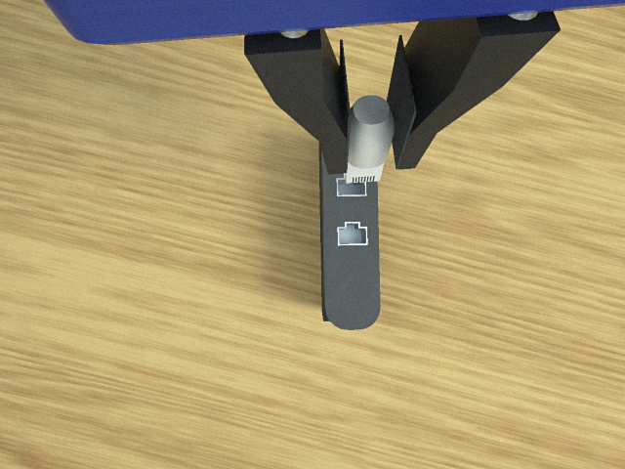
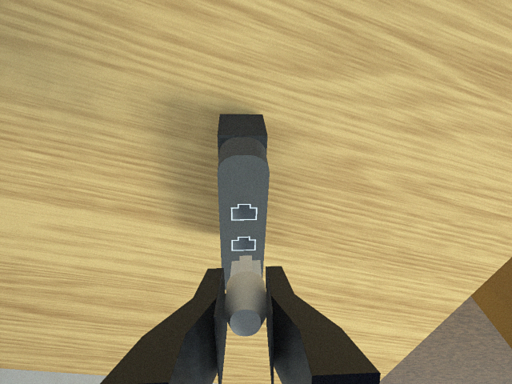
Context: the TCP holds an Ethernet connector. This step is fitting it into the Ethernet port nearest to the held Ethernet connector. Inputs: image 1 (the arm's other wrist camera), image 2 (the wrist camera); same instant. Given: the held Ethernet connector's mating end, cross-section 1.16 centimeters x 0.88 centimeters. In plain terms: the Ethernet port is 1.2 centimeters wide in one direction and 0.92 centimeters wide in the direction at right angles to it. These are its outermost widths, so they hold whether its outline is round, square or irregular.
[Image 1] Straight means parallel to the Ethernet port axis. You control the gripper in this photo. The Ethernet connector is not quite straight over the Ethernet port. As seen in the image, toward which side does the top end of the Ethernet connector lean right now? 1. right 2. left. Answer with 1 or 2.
2
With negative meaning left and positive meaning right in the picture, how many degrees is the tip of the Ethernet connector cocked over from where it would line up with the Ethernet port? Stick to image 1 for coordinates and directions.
3°
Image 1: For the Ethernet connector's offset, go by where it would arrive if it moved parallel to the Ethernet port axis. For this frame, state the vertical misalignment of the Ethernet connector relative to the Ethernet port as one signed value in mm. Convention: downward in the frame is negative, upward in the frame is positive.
-0.7 mm
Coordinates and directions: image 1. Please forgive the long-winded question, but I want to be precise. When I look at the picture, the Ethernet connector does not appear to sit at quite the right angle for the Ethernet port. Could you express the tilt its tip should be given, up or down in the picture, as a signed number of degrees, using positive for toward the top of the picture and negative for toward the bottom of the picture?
+19°
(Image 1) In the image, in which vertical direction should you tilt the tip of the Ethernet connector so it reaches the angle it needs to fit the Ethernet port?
Up
